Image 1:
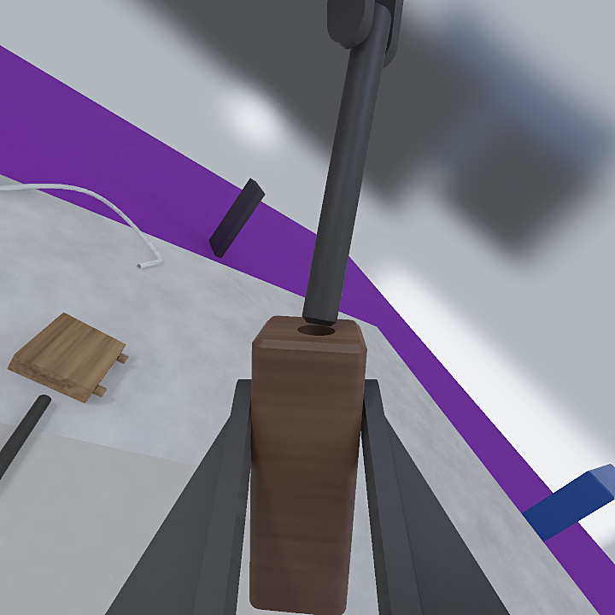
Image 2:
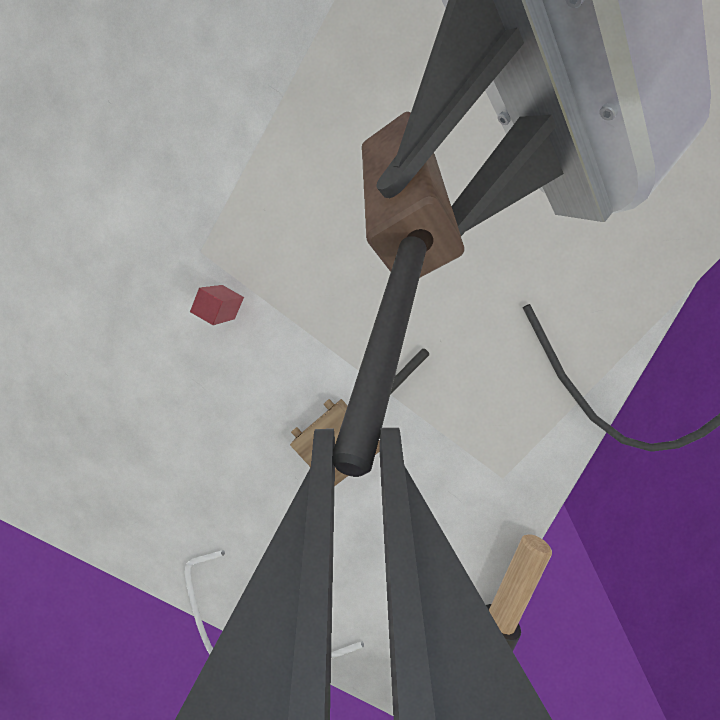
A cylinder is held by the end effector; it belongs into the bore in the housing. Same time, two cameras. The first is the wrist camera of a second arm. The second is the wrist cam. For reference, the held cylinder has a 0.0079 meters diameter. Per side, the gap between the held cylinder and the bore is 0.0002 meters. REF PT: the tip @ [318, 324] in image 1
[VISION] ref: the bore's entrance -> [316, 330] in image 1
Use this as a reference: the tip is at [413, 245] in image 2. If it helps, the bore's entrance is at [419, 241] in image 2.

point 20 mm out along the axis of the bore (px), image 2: [427, 285]
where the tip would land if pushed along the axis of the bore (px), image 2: [413, 244]
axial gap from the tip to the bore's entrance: 0.9 mm
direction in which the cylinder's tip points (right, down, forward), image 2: [0.24, -0.75, 0.62]
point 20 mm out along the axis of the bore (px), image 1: [320, 236]
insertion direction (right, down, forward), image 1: [-0.04, 0.98, 0.21]
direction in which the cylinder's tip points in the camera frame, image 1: [-0.18, 0.98, -0.02]
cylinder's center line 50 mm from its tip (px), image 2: [374, 380]
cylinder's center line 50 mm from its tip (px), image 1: [358, 104]
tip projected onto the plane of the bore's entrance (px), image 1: [318, 328]
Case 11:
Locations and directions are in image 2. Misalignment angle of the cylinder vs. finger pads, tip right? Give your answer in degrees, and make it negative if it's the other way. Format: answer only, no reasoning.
+15.2
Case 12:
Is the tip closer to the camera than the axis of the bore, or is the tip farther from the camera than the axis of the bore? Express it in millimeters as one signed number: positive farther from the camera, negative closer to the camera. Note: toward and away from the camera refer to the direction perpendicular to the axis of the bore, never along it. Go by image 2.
+0.3
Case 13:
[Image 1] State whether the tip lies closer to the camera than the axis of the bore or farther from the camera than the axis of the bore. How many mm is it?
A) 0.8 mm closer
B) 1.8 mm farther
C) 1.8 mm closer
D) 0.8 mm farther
B
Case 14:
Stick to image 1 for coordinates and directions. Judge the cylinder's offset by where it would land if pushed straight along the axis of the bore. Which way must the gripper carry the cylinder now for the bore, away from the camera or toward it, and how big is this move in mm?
Toward the camera, 1.8 mm.
